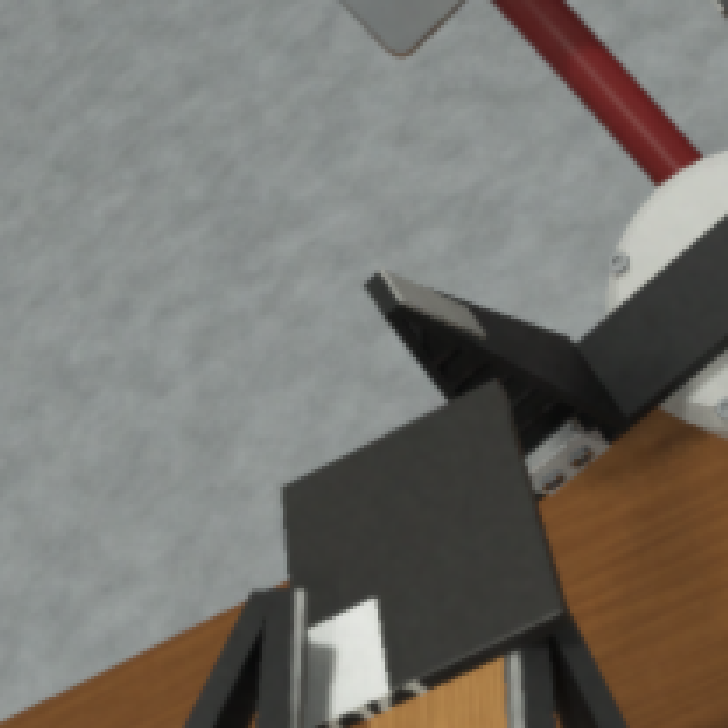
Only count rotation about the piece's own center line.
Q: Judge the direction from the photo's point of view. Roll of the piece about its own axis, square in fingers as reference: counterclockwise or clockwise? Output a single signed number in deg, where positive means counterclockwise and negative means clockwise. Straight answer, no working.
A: 28

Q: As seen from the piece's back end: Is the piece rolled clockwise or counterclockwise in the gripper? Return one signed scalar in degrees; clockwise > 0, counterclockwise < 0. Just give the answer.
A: -28

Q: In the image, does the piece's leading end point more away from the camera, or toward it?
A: Away

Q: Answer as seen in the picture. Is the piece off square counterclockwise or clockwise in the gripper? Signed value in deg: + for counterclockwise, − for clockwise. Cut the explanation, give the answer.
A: 28
